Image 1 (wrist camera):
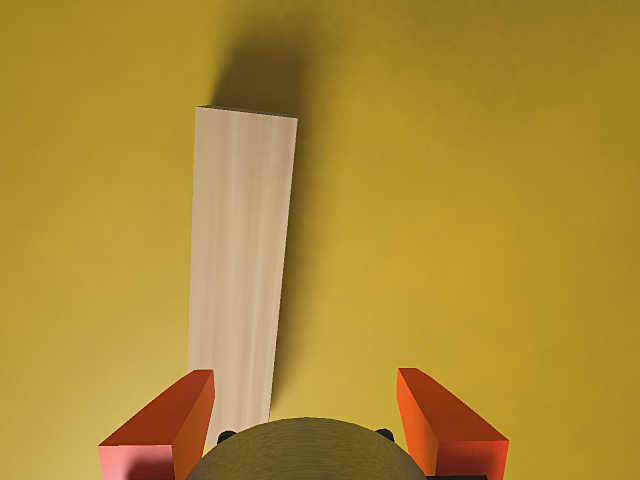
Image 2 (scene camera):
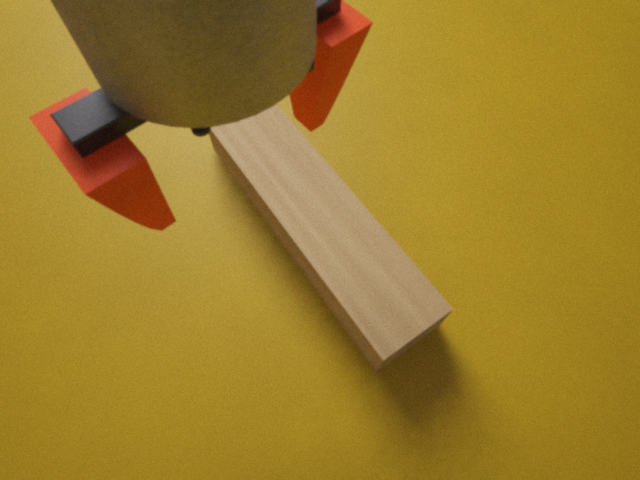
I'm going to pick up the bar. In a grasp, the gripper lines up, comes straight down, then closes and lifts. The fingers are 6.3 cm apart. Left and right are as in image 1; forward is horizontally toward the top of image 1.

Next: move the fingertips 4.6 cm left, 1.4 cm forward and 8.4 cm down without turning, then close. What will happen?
A finger hits the bar on the way in.
